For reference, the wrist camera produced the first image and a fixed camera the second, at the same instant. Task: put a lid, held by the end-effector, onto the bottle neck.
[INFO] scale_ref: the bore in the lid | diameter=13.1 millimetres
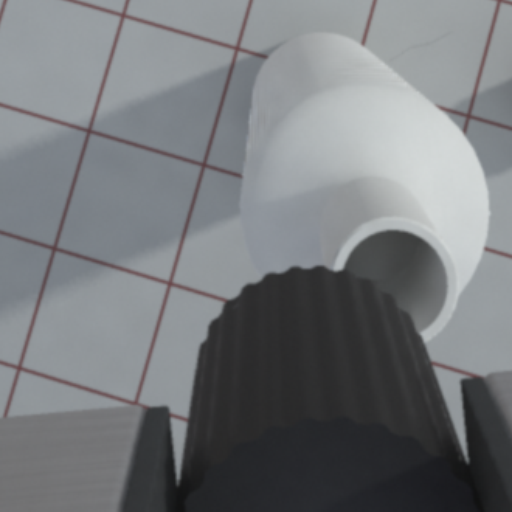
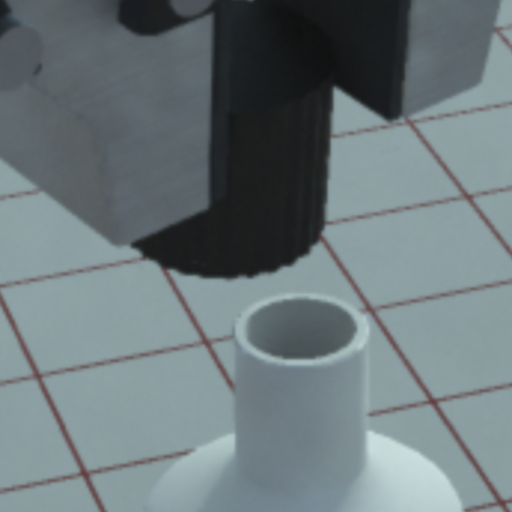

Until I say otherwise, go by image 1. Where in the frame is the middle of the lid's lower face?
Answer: [312, 380]
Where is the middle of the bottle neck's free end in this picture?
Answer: [394, 284]
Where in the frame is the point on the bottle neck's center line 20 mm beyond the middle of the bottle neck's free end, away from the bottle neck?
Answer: [449, 422]
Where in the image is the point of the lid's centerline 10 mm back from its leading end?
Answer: [324, 496]
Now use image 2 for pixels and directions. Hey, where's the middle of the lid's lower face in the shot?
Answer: [221, 217]
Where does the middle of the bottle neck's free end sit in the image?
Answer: [300, 328]
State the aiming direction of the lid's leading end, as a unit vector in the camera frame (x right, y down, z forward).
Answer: [-0.02, 0.73, 0.69]
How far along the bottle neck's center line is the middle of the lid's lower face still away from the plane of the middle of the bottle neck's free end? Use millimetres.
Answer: 13.9 mm
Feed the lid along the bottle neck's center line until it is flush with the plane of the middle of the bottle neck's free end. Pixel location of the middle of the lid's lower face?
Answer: [226, 364]
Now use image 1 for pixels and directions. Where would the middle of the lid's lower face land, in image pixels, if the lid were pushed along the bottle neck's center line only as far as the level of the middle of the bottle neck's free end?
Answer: [303, 293]
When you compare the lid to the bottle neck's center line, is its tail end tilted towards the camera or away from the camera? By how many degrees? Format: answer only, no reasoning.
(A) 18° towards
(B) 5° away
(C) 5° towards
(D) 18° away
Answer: B
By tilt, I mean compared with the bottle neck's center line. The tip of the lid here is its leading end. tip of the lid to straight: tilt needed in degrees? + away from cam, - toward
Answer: +5°
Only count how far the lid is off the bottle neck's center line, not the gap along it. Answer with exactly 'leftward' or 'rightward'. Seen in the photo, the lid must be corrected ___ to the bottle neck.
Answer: rightward
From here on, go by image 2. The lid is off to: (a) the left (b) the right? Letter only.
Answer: a
